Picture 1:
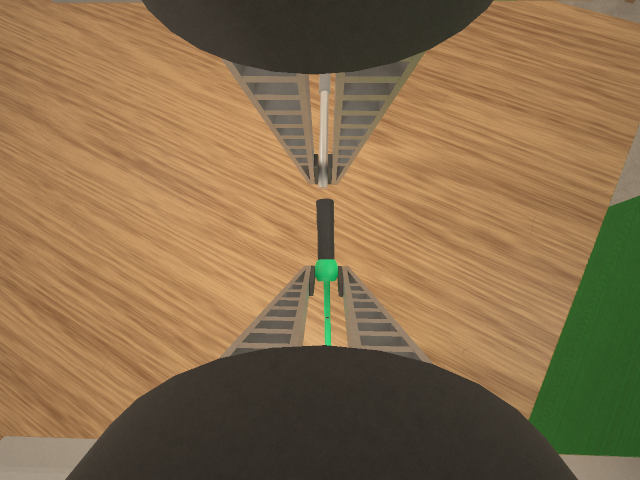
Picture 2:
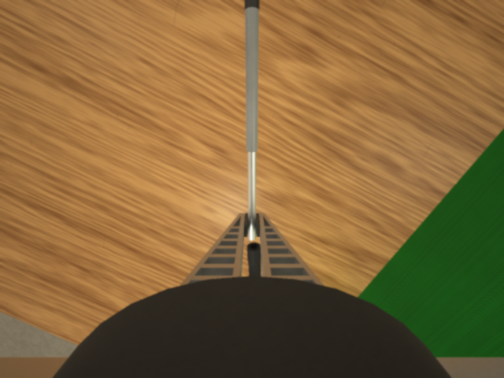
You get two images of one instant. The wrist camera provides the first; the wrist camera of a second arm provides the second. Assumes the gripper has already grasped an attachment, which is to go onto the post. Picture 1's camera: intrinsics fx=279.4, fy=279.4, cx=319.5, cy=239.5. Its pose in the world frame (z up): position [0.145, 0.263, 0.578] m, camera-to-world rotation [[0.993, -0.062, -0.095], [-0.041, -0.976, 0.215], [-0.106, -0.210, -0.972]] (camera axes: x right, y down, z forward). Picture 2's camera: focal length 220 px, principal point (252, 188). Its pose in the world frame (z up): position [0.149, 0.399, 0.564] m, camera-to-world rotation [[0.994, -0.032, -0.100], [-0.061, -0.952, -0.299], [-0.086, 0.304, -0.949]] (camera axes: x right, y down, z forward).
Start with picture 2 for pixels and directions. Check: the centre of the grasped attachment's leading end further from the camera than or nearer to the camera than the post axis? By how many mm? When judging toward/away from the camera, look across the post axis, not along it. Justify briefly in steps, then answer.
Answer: Picture 2: leading end at (253, 246), post at (251, 238)
Picture 1: leading end at (324, 200), post at (322, 188)
Let g be the gap along the axis, d the offset away from picture 2's camera, and s the offset to the right in picture 2
s ≈ 1.2 mm
In picture 2 it looks 5.3 mm out along the axis: 0.84 g - 0.54 d = 5.3
In picture 1 it looks 6.6 mm out along the axis: 0.94 g + 0.35 d - 0.01 s = 6.6
Solving: g = 6.8 mm, d = 0.7 mm
=> 0.7 mm further
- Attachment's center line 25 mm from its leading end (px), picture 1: (325, 246)
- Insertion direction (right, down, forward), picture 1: [0.02, -0.98, 0.17]
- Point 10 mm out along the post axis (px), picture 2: (251, 250)
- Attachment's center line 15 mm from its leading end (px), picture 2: (254, 263)
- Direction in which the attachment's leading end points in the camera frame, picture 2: [-0.04, -0.92, -0.39]
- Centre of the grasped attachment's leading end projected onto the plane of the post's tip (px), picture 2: (253, 237)
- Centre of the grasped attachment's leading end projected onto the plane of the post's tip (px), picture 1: (325, 188)
